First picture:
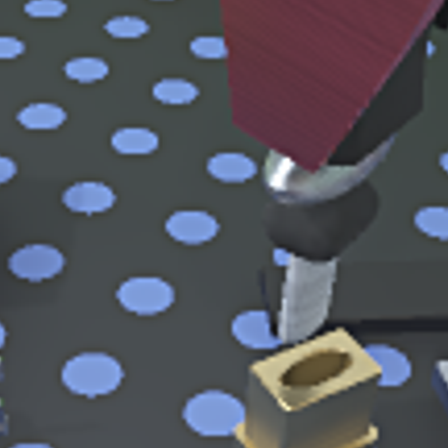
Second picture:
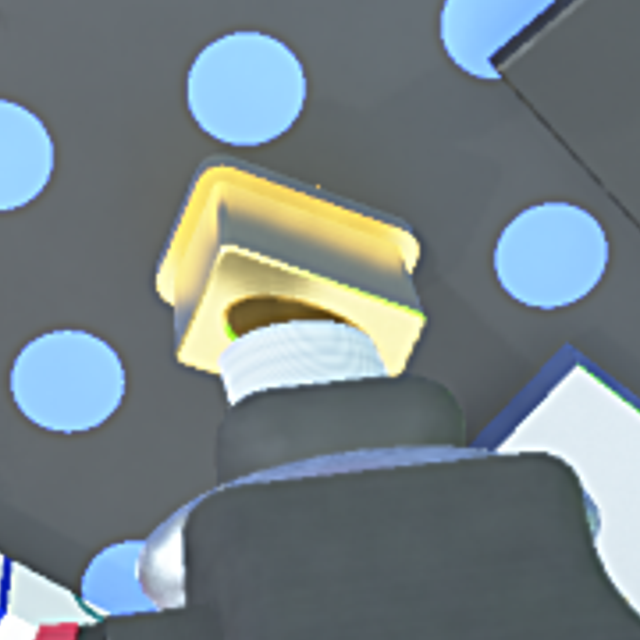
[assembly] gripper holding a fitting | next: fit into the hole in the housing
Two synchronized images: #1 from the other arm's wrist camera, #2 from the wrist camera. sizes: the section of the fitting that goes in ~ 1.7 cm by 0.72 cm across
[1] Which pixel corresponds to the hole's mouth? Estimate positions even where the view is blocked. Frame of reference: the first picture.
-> (316, 367)
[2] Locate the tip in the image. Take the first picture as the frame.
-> (302, 323)
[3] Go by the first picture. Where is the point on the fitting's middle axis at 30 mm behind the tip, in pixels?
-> (323, 200)
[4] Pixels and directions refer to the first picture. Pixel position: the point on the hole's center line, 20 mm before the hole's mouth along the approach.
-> (327, 297)
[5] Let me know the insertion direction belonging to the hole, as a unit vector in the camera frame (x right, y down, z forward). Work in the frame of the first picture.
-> [-0.04, 0.72, 0.69]
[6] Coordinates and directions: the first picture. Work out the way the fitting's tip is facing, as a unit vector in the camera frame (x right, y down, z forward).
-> [-0.07, 0.77, 0.63]
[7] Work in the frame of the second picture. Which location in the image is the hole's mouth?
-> (301, 338)
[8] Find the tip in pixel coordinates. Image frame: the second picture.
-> (295, 351)
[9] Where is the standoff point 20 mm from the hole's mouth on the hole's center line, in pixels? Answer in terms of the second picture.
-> (315, 420)
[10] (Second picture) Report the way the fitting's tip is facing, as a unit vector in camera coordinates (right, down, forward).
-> [-0.15, -0.32, 0.93]
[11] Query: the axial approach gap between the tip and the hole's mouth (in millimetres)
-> 12 mm
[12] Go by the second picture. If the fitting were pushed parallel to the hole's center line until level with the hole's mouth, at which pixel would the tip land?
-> (288, 306)
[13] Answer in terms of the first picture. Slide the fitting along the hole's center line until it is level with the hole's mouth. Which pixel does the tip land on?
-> (297, 362)
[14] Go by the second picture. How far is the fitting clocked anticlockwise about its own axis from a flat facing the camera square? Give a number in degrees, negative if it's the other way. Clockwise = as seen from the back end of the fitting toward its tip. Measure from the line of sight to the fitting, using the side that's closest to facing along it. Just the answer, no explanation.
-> -17
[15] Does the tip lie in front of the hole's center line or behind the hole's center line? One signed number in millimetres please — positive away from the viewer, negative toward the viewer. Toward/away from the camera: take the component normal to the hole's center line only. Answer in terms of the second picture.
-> -4
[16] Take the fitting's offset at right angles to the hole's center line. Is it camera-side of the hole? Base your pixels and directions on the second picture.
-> Yes.
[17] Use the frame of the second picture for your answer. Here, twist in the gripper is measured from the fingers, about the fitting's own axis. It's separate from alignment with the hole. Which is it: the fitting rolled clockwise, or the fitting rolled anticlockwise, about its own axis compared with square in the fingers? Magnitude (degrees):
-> anticlockwise, 1°
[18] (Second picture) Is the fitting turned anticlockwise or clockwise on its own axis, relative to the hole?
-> anticlockwise
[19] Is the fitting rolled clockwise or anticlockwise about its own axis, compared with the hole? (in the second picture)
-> anticlockwise
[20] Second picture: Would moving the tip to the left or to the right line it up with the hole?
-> right
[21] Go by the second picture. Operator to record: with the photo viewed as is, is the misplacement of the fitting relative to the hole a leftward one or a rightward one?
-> Leftward
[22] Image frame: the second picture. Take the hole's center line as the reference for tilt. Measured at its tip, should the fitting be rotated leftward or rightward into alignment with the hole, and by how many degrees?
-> Rightward, 5°
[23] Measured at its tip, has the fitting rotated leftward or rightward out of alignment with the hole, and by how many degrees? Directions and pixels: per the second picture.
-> Leftward, 5°
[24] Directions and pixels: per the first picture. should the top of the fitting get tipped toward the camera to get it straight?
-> yes
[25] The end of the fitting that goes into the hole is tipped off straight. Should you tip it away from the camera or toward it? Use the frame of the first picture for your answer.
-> away
